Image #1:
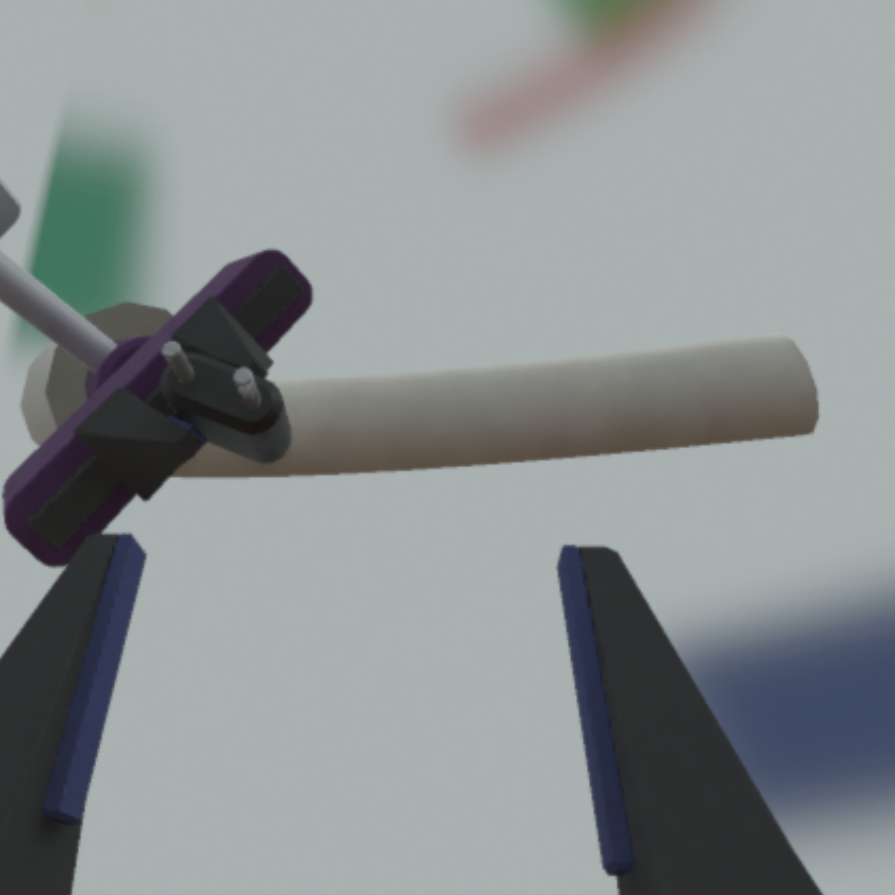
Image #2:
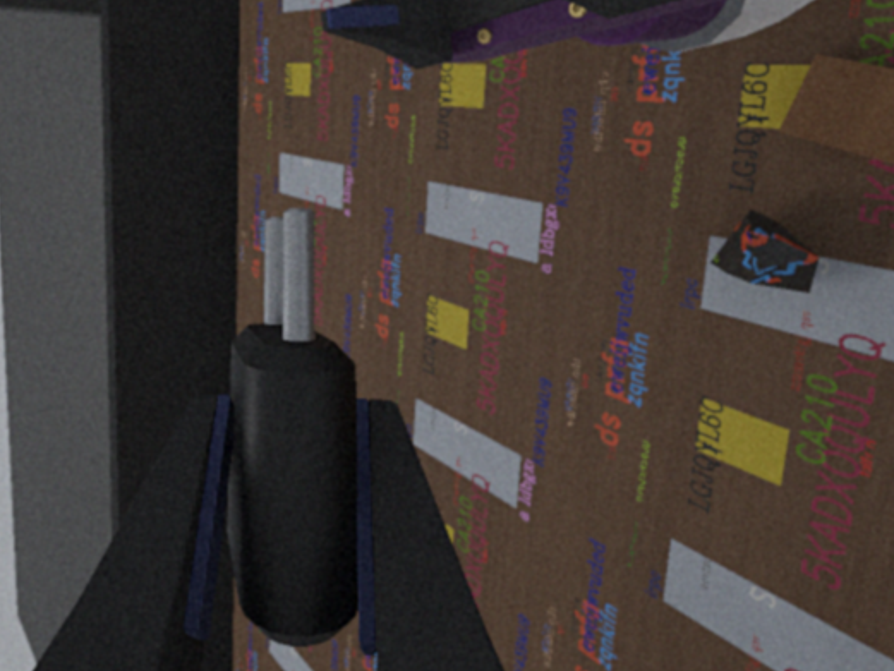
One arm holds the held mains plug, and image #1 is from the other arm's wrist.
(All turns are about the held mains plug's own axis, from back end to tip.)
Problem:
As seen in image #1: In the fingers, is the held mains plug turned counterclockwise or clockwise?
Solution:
counterclockwise
